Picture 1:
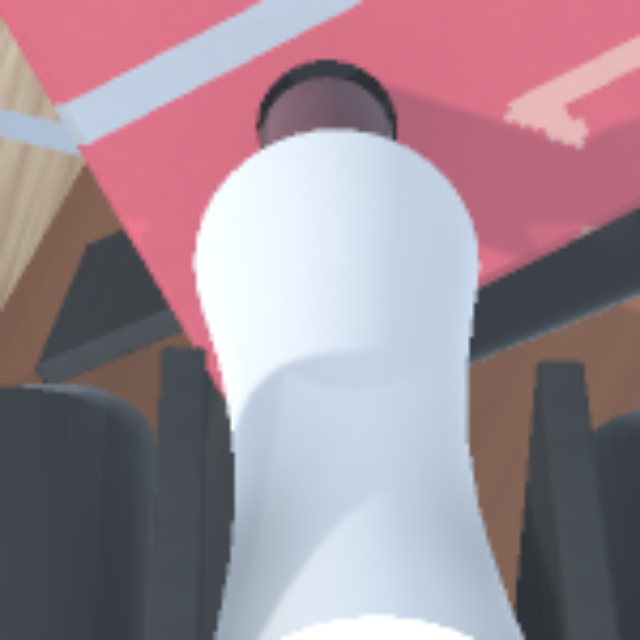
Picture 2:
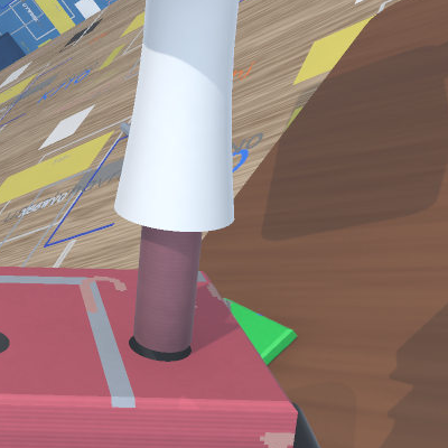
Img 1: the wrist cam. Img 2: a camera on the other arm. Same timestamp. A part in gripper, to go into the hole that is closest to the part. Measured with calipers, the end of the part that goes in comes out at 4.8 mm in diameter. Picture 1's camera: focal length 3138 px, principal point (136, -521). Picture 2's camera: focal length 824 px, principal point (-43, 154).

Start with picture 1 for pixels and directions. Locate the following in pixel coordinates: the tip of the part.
(326, 137)

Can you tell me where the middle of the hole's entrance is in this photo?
(326, 126)

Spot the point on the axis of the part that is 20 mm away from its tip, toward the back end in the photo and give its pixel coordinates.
(345, 379)

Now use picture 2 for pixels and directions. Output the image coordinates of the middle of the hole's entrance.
(159, 346)

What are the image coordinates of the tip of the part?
(162, 339)

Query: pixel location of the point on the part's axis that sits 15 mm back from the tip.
(176, 169)

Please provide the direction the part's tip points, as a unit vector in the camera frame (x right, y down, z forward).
[-0.01, 0.96, 0.26]

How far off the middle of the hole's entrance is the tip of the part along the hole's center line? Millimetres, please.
0.7 mm

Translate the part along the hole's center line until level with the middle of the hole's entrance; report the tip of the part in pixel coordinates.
(161, 346)

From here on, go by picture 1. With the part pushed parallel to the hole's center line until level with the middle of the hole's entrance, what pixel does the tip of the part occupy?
(326, 130)

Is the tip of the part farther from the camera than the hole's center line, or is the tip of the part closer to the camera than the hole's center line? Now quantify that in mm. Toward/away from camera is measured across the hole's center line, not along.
0.1 mm farther

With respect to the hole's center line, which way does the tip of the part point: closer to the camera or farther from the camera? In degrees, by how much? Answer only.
0°
